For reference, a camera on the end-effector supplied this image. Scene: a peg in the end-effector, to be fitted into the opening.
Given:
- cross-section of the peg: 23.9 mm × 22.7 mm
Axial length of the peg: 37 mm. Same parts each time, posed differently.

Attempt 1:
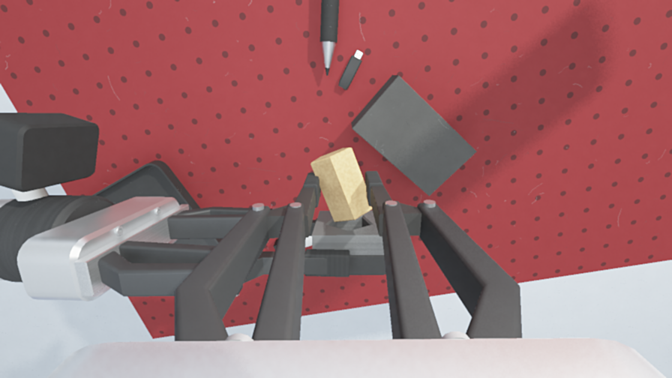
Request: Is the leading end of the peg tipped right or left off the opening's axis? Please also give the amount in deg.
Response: right, 20°
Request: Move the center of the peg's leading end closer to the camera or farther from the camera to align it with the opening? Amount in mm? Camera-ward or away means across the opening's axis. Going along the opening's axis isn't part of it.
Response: farther, 1.2 mm
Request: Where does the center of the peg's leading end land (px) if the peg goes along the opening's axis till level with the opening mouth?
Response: [354, 222]

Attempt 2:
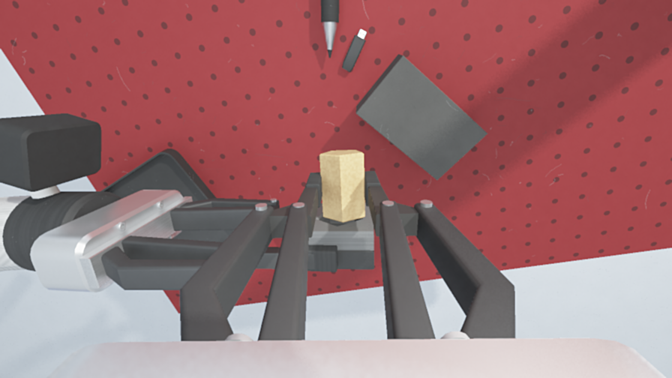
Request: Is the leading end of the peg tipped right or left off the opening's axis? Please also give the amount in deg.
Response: left, 1°
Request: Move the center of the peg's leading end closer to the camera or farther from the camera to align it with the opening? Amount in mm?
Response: farther, 2.0 mm
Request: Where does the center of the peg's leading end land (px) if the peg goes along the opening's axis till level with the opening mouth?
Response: [344, 216]

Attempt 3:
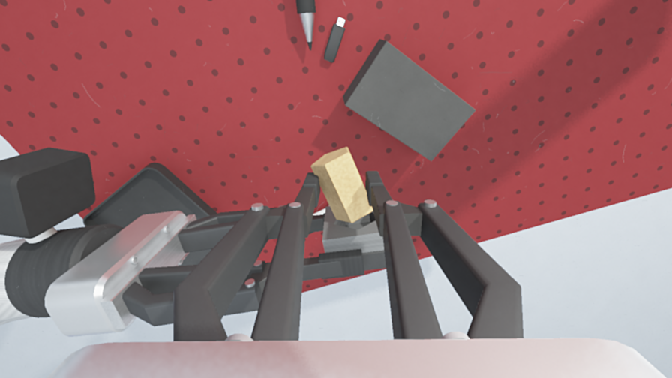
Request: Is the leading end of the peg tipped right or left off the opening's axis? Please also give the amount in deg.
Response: right, 14°
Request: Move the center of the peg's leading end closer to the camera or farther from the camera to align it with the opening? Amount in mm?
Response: closer, 0.5 mm
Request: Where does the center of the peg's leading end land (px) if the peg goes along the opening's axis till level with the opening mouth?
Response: [357, 216]

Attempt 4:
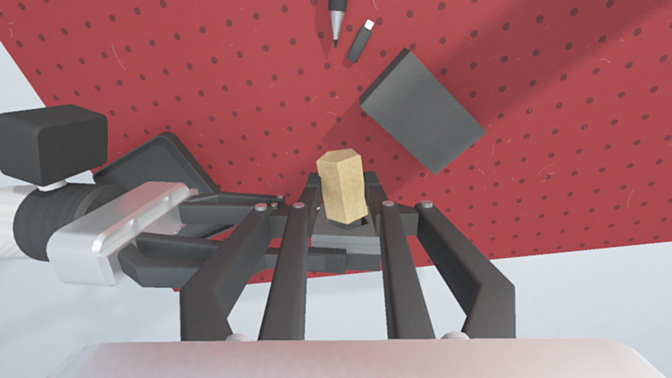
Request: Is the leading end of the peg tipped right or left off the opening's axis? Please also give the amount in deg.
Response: right, 8°
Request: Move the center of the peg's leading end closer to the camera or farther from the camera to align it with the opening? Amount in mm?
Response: farther, 4.3 mm
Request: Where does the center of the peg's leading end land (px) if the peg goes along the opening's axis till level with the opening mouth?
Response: [347, 221]

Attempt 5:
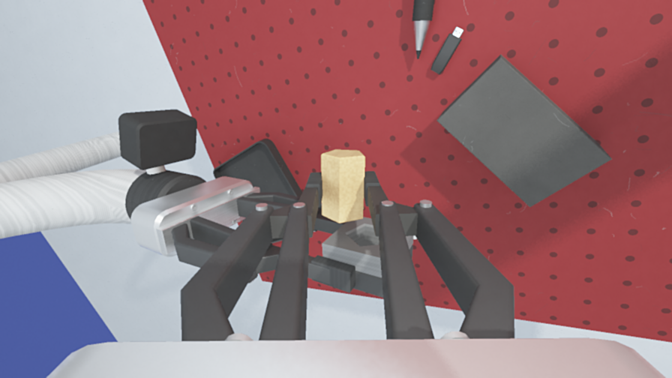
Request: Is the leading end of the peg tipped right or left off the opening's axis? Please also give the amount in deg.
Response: left, 2°
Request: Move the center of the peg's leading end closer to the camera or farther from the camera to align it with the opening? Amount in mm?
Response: closer, 9.1 mm
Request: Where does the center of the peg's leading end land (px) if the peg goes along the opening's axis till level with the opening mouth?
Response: [343, 227]

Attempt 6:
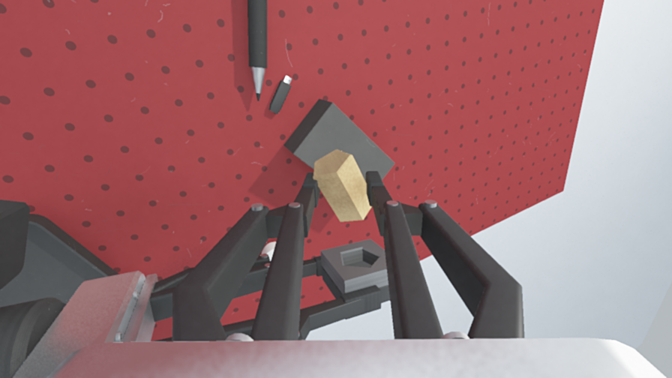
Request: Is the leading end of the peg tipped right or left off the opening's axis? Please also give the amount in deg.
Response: right, 21°
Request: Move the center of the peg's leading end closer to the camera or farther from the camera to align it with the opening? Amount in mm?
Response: farther, 3.7 mm
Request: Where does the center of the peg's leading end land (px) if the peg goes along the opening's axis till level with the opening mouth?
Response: [357, 260]

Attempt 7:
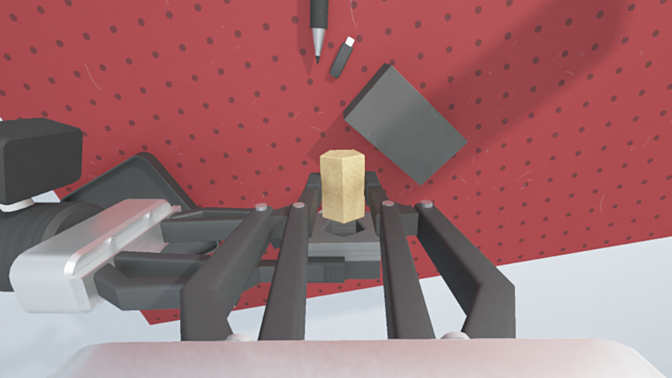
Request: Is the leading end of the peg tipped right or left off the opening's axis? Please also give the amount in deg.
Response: 0°
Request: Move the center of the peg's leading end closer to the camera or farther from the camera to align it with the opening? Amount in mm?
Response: 0.0 mm
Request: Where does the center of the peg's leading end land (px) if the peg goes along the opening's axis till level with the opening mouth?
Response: [343, 225]

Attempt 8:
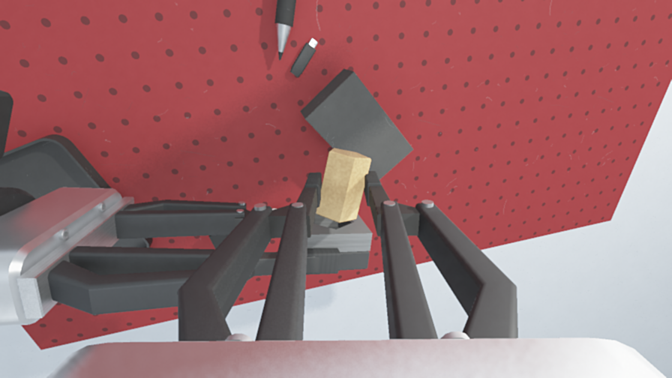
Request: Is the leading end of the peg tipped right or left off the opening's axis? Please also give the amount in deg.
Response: left, 7°
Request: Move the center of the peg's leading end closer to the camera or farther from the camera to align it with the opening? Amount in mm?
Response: farther, 6.3 mm
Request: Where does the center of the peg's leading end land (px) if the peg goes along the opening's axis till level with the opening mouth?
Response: [334, 223]
